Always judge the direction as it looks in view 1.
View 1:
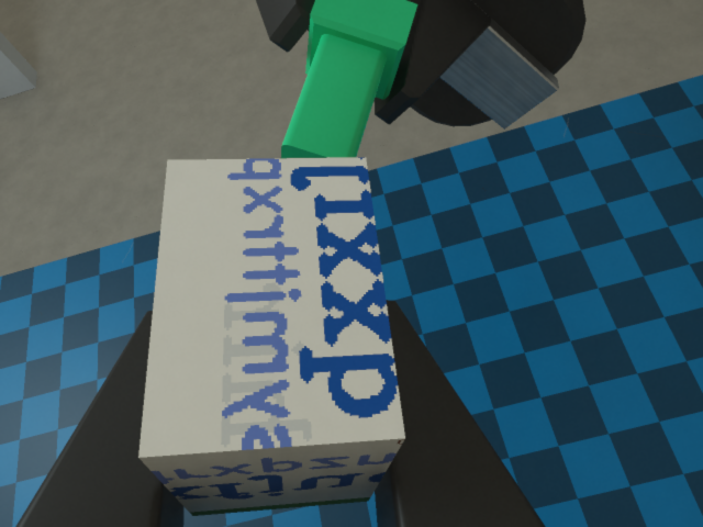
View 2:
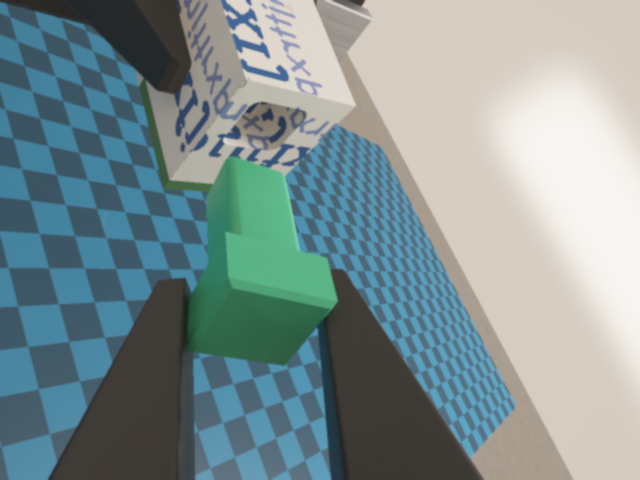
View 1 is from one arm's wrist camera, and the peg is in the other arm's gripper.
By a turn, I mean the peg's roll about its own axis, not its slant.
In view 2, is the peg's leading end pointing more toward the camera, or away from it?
Away
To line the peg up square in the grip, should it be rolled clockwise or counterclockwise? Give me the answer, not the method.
Clockwise
